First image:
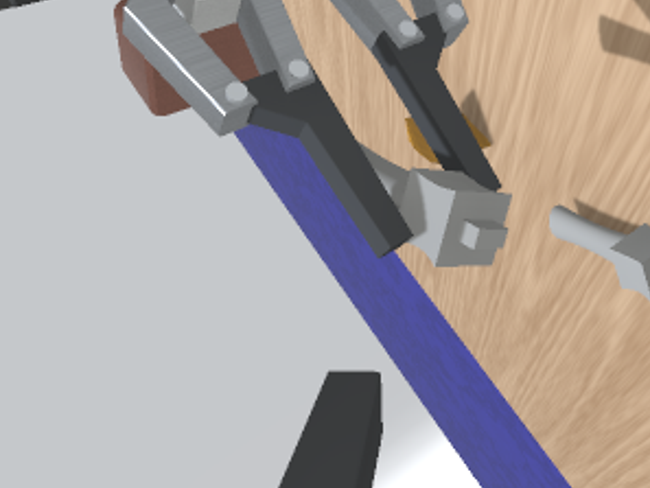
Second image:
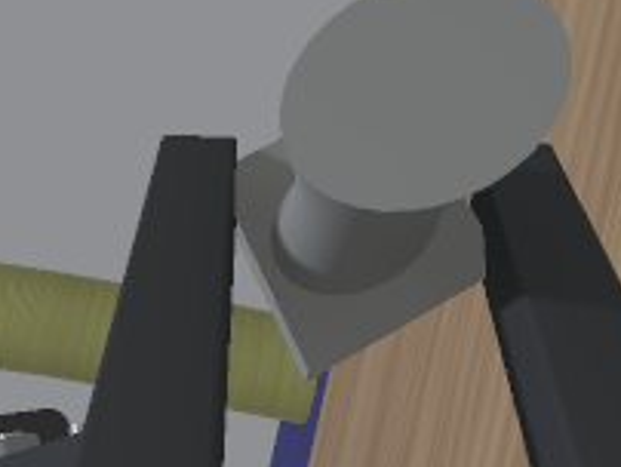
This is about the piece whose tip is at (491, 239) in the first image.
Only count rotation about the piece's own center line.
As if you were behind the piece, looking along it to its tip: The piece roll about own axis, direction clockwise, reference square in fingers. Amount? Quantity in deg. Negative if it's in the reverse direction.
-28
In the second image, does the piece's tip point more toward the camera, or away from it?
Away
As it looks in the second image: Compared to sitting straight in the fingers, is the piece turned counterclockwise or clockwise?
Counterclockwise
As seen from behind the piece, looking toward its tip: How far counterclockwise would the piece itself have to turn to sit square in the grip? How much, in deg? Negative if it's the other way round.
-28
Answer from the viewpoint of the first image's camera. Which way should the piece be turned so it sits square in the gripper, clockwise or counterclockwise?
Counterclockwise
